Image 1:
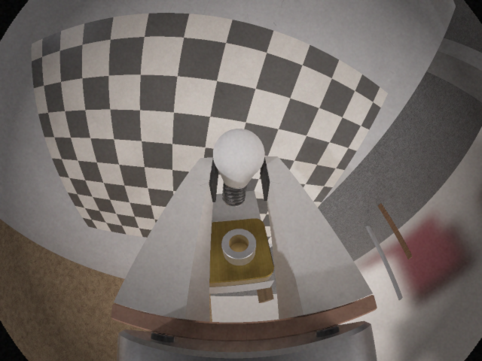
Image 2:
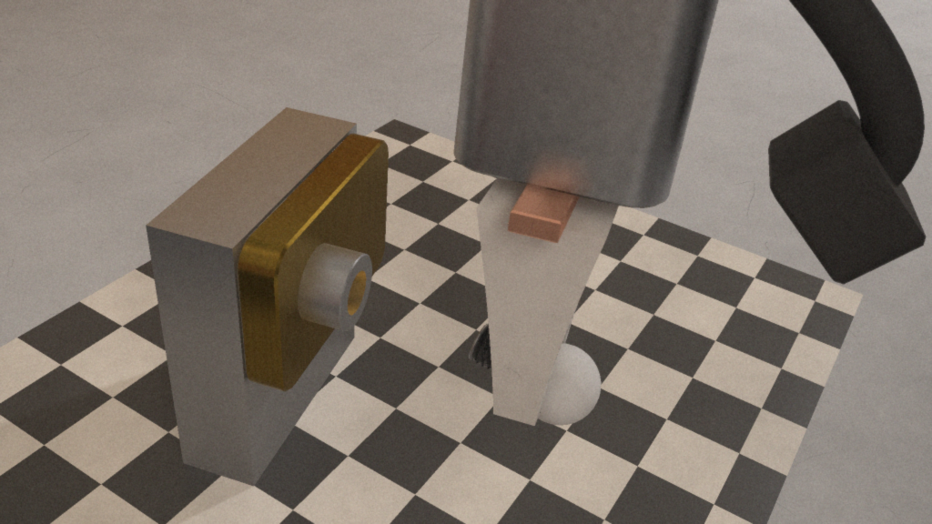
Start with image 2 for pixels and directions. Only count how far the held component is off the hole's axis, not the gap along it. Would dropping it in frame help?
No

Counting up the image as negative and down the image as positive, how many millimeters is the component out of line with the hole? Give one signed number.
+5 mm

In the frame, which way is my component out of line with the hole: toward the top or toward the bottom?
bottom

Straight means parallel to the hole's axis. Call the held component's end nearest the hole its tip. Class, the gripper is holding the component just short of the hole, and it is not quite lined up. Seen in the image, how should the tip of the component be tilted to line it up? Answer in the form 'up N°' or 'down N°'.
down 11.9°

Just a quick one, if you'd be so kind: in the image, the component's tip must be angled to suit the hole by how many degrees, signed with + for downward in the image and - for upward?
+11.9°

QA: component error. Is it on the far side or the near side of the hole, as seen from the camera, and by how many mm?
Far side, 6 mm

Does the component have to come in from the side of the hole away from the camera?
Yes
